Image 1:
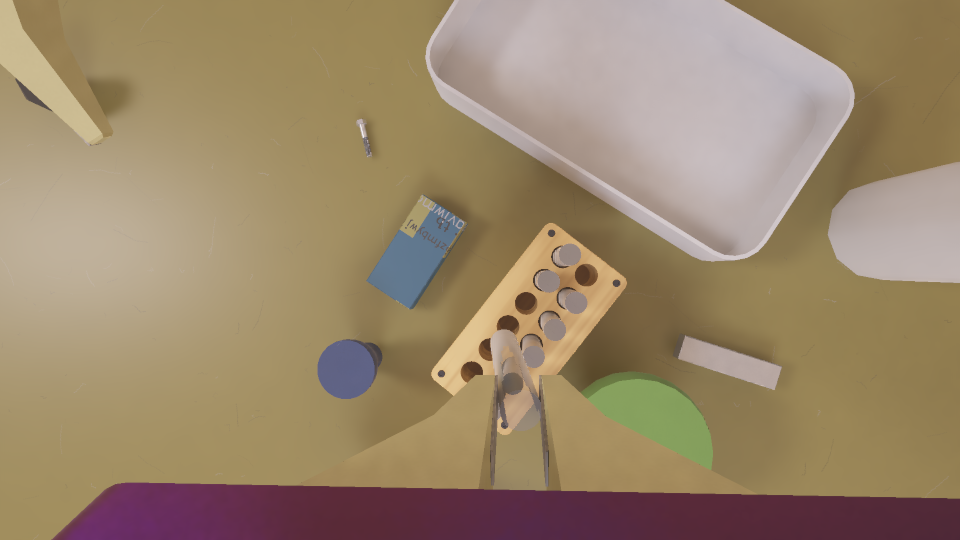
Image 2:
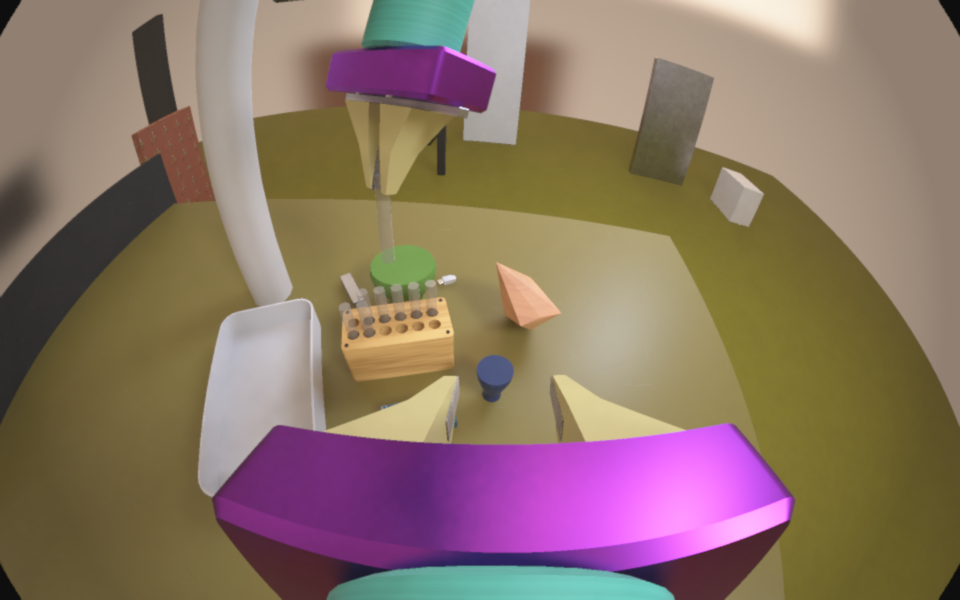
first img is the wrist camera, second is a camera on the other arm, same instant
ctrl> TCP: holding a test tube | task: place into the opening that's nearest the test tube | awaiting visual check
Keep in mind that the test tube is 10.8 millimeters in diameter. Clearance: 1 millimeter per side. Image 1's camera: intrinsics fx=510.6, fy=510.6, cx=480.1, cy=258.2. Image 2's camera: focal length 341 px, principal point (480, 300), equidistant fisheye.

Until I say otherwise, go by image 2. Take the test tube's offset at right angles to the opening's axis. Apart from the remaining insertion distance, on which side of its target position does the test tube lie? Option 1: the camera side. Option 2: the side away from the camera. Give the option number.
1

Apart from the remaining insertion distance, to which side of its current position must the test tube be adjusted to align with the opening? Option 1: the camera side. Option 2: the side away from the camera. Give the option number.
2

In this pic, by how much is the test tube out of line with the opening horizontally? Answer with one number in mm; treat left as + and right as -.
+2.5 mm

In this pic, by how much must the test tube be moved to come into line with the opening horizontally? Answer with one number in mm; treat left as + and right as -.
-2.5 mm

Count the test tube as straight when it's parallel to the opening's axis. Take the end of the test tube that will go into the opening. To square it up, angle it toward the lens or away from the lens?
Away from the lens

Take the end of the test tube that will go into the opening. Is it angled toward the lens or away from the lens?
Toward the lens

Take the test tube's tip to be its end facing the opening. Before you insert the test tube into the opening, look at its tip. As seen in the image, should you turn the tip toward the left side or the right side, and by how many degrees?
The right side, 1.8 degrees

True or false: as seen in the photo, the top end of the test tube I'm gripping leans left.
False

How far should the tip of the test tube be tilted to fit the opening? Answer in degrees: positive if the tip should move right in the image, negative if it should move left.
+1.8°
